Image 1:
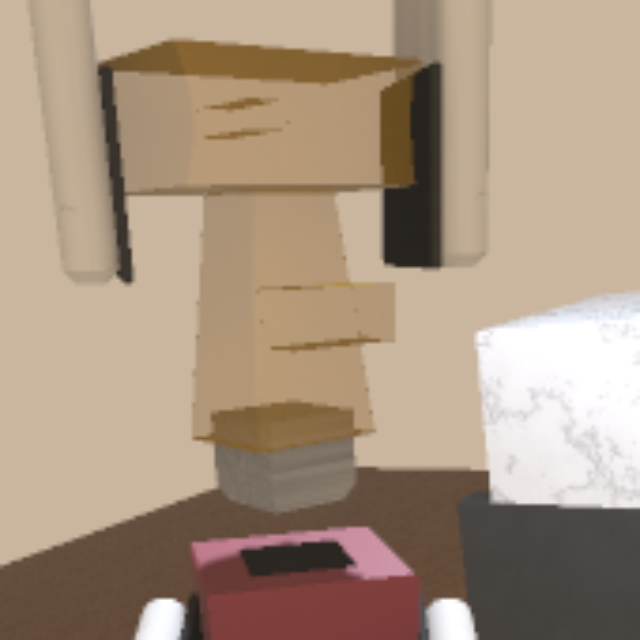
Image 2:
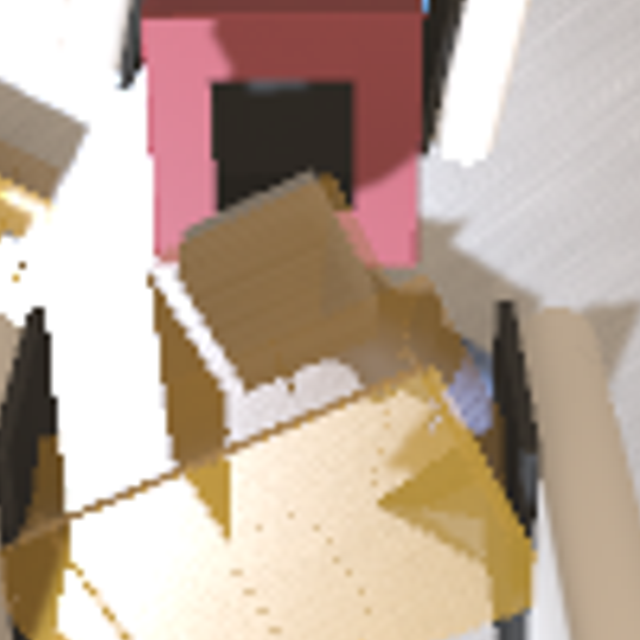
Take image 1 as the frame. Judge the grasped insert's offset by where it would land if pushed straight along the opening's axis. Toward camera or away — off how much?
7.2 mm away from the camera.

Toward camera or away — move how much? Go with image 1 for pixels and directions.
7.2 mm toward the camera.

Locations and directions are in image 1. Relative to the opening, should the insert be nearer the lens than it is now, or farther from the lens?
Nearer

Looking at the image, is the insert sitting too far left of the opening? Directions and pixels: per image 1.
Yes
